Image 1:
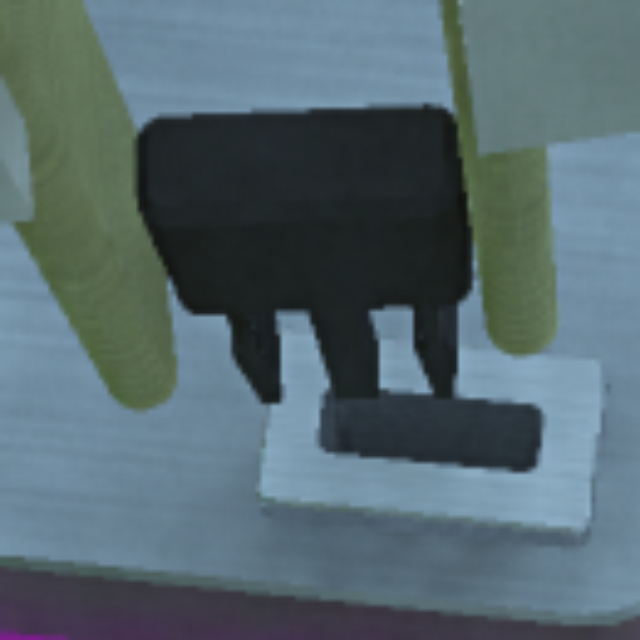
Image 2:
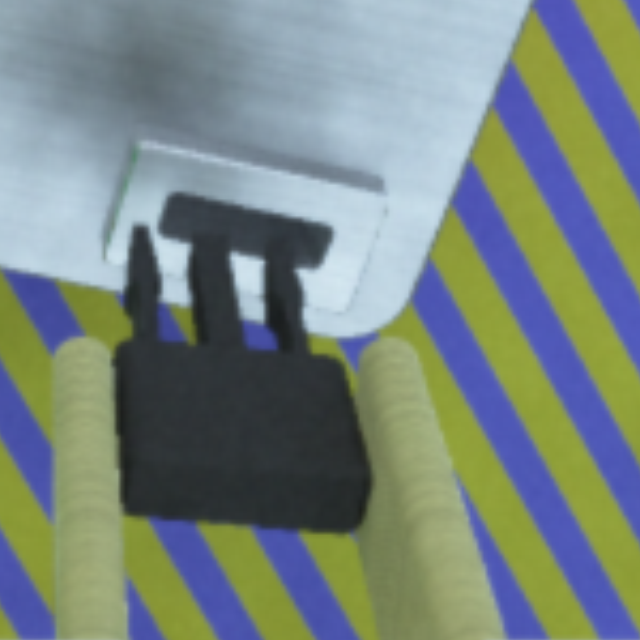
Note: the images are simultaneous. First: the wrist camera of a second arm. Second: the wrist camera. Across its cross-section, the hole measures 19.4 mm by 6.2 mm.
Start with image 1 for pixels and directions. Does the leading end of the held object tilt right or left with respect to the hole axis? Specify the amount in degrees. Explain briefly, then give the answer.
Leading end at (357, 372)
30 mm back along its center line: (315, 227)
If it were straight, that would be at (315, 227)
The difference has a component of 0.0 px right
At about 13.87 px/mm, that's 0.0 / 13.87 = 0.0 mm
Its rear end leans asin(0.0 / 30) = 0° that way
Answer: 0°
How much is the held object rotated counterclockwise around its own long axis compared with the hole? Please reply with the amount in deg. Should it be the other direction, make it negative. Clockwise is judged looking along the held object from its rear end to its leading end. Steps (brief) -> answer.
Across its leading end, its midline runs from (260, 376) to (455, 369)
Matched to the hole, that would run from (260, 363) to (454, 382)
So it's rolled about 8° counterclockwise
Answer: 8
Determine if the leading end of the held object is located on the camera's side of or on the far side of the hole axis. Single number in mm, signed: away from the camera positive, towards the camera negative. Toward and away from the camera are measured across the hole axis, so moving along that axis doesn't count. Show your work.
Image 1: leading end at (357, 372), hole at (430, 428)
Image 2: leading end at (205, 250), hole at (245, 231)
Let g be the gap along the axis, d the offset away from image 1's camera, and s the offset to the right in image 1
s ≈ -4.8 mm
In image 1 it looks 5.8 mm out along the axis: 0.33 g + 0.94 d + 0.03 s = 5.8
In image 2 it looks 1.2 mm out along the axis: 0.51 g - 0.85 d + 0.09 s = 1.2
Solving: g = 8.7 mm, d = 3.3 mm
Answer: 3.3
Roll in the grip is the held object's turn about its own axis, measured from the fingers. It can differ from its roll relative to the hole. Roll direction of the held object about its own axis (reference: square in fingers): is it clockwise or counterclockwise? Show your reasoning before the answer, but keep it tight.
Across its leading end, its midline runs from (260, 376) to (455, 369)
Square in the fingers, that would run from (260, 386) to (454, 359)
So it's rolled about 6° clockwise
Answer: Clockwise
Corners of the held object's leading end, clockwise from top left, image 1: (259, 348), (454, 340), (455, 397), (260, 405)
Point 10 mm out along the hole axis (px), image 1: (421, 389)
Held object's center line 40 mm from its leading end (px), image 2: (242, 487)
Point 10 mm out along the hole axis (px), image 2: (254, 279)
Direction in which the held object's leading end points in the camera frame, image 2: [0.00, -0.48, 0.88]
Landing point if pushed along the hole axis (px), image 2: (199, 210)
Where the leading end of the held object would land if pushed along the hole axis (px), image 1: (367, 407)
